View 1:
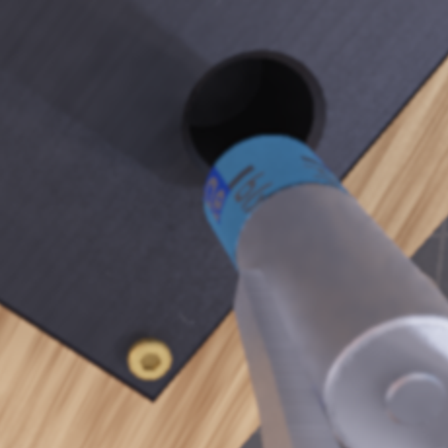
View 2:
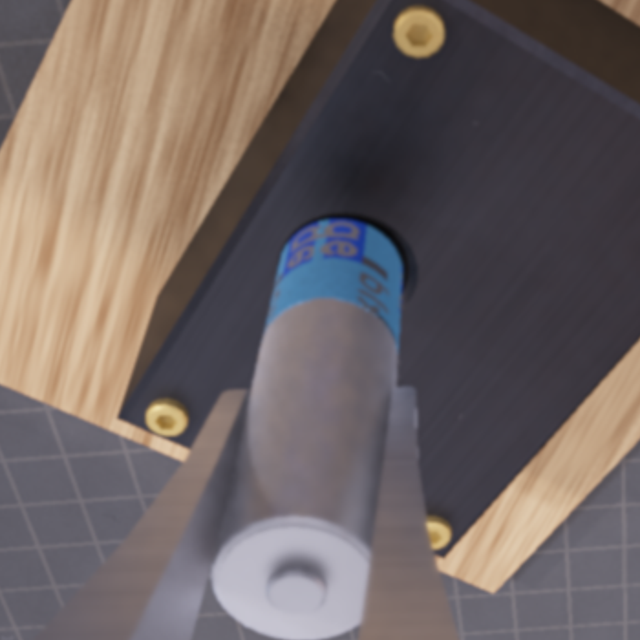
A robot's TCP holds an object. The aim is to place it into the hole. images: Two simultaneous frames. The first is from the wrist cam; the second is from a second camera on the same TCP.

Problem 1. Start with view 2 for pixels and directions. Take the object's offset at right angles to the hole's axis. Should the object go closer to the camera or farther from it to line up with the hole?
Farther
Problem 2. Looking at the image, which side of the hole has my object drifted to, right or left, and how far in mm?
Left, 0.8 mm
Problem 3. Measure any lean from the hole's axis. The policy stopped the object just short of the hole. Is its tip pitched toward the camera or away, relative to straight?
Its tip is pitched away from the camera.
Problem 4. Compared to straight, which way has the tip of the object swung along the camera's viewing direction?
Away from the camera
